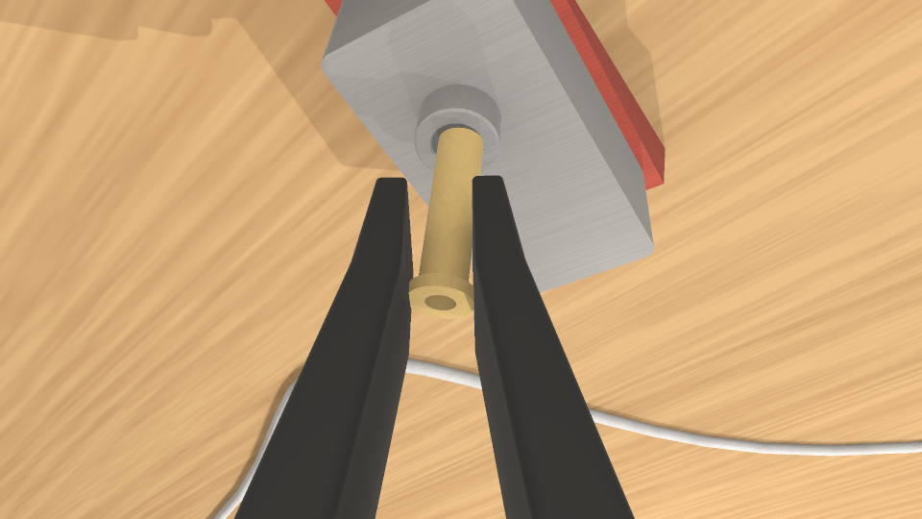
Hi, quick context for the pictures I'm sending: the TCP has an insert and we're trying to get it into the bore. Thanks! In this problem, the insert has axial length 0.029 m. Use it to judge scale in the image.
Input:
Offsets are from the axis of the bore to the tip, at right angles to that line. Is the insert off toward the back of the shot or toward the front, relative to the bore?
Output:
Toward the front
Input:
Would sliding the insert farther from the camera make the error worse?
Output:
No
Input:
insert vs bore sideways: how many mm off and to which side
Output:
0.6 mm, right
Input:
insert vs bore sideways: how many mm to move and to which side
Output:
0.6 mm, left
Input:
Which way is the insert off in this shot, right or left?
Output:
It's off to the right.
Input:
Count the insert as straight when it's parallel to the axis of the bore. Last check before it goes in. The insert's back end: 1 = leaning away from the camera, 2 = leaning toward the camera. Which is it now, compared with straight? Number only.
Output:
1
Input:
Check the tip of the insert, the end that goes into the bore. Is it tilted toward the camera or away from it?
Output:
Toward the camera
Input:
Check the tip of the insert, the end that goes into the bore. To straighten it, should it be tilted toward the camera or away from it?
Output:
Away from it
